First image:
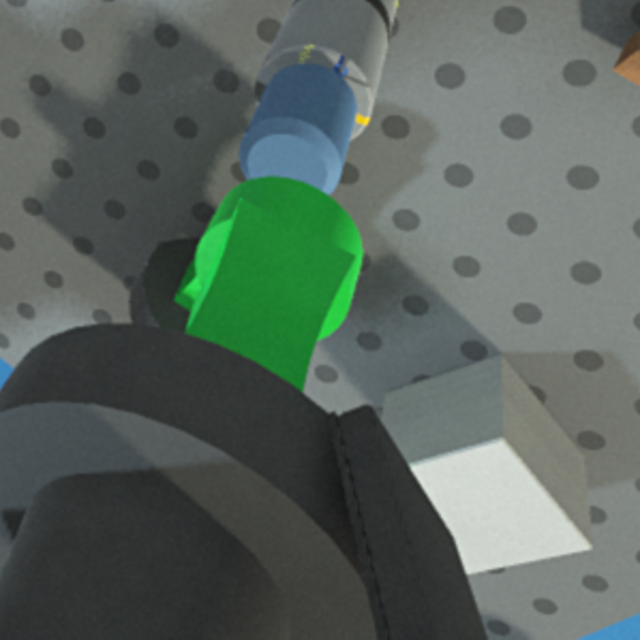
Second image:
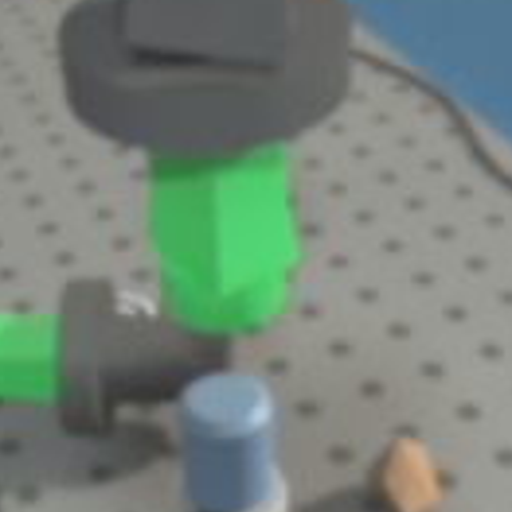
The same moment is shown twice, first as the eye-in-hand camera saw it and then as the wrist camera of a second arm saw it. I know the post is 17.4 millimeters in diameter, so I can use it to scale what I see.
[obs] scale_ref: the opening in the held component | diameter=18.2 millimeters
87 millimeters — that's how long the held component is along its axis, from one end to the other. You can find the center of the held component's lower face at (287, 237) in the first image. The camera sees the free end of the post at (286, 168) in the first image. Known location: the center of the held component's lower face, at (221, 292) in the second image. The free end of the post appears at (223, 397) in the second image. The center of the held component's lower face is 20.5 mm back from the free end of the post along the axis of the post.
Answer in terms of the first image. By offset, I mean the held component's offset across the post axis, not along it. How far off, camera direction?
3.1 mm too close to the camera.

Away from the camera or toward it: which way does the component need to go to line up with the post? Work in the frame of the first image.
away

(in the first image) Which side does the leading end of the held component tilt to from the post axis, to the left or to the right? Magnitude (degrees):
2° right

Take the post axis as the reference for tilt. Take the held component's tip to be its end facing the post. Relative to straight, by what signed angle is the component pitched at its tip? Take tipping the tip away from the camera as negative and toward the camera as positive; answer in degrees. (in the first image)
+2°

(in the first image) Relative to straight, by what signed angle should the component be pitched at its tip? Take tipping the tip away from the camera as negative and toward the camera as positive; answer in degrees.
-2°

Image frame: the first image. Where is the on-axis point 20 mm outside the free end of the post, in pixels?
(259, 242)

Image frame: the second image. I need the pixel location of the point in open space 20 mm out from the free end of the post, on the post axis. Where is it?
(219, 310)

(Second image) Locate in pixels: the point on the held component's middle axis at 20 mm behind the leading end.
(215, 198)

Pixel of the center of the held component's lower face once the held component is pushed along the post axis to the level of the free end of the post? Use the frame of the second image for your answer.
(225, 380)

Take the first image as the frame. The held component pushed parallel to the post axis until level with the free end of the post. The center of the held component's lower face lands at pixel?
(312, 161)

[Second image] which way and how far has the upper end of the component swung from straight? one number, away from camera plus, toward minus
-3°
